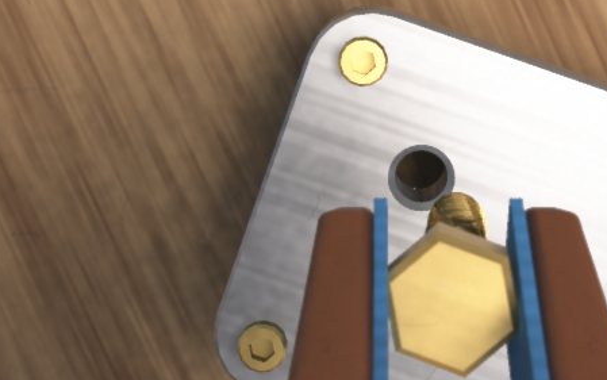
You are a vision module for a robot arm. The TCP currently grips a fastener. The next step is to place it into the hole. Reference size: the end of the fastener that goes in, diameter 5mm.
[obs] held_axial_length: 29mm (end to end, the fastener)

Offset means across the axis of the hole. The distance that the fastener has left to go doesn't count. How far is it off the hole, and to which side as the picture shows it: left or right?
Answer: 2.4 mm to the right
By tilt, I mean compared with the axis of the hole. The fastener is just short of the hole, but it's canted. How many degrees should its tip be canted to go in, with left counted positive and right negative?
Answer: +4°
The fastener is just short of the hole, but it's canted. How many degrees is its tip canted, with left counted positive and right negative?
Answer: -4°
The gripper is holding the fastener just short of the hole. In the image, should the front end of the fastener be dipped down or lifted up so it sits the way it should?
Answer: up
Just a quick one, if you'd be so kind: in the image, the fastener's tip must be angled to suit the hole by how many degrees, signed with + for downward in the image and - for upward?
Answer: -5°
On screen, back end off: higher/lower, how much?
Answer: Higher, 5°
